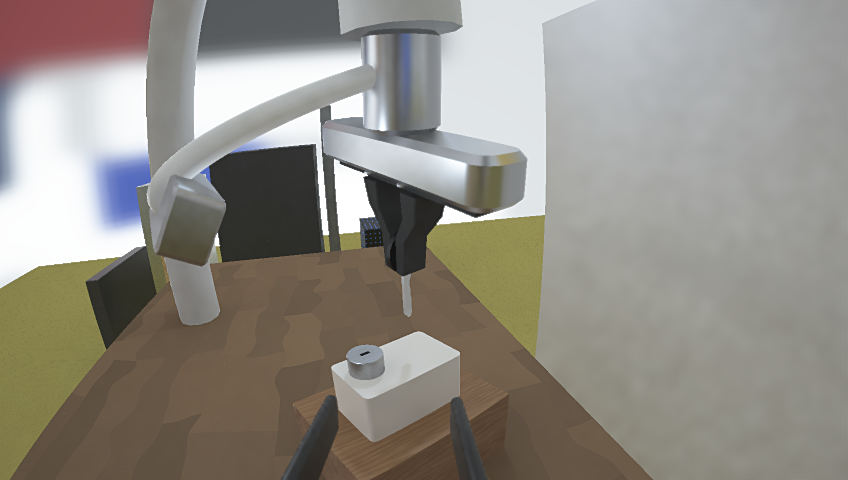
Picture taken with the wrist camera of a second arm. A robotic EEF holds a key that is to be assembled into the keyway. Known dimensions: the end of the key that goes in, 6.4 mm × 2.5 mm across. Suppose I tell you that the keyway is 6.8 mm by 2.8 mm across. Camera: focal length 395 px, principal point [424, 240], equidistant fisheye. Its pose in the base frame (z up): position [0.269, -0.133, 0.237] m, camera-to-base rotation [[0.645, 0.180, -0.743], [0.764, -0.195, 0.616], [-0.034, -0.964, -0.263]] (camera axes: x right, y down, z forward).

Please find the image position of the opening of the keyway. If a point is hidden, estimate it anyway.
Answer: [364, 353]

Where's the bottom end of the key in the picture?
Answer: [408, 315]

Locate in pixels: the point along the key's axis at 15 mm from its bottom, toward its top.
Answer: [407, 296]

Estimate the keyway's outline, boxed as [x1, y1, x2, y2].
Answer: [359, 351, 370, 356]

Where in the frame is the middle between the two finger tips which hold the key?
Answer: [405, 266]

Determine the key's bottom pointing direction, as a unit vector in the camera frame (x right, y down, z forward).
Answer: [0.03, 0.94, 0.34]

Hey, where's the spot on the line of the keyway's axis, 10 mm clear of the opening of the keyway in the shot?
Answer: [363, 340]

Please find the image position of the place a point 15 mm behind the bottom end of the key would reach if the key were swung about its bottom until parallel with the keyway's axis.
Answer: [407, 295]

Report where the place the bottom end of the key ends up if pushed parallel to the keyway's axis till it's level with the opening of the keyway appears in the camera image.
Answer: [409, 334]

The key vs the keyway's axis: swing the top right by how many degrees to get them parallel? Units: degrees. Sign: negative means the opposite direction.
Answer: 0

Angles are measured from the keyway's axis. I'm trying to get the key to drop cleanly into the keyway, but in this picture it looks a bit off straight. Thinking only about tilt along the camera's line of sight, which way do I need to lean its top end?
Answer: Away from the camera

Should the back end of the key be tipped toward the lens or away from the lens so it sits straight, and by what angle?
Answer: Away from the lens, 5°

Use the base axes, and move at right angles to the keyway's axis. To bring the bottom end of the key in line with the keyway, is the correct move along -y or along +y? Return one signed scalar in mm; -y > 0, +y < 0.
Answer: 37.6

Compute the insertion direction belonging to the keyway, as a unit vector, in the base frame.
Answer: [0.00, 0.00, -1.00]

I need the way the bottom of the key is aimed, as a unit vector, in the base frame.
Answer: [-0.06, 0.05, -1.00]

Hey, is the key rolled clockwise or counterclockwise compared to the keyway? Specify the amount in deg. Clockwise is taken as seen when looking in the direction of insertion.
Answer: Can't tell exactly from this view: probably between 34° clockwise and 13° counterclockwise. I'd look again from closer, or from another side.

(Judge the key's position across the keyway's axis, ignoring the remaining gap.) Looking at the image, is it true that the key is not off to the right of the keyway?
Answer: No

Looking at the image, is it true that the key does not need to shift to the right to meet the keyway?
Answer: Yes

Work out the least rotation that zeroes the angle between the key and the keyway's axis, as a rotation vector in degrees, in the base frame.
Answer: [-3, -4, 0]

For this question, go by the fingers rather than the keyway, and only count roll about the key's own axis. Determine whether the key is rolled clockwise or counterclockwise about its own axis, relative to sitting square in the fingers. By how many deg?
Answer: Unclear from this view: somewhere between 30° clockwise and 16° counterclockwise. I'd look again from closer, or from another side.

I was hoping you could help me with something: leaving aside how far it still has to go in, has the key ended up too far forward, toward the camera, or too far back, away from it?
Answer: back

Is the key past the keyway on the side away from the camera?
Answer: Yes

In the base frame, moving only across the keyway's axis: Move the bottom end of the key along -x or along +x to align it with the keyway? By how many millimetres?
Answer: 1.4 mm +x
